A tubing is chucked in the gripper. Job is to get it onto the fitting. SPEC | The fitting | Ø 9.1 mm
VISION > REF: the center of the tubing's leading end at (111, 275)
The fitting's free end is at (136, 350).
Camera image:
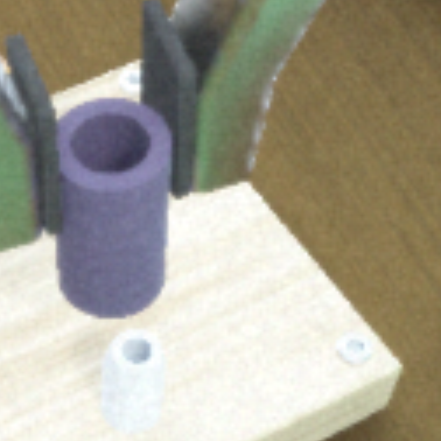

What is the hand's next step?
Tilt the tubing's top 3 deg right, pivoting on its bottom. Shift the tubing 4 mm right and 4 mm closer to the camera. Then push it straight on.
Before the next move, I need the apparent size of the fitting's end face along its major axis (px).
50 px
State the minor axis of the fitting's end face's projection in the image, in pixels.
41 px
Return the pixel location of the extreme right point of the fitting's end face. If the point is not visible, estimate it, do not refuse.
(161, 352)
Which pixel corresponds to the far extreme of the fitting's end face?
(138, 329)
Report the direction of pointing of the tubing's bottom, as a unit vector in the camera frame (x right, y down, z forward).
[0.03, 0.49, 0.87]
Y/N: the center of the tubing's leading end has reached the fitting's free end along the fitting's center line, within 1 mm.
No
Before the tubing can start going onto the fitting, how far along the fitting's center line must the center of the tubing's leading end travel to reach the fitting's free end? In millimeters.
12 mm
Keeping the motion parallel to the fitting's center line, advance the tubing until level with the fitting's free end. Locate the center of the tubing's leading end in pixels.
(107, 326)
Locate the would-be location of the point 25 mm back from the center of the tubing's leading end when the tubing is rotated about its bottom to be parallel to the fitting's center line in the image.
(120, 148)
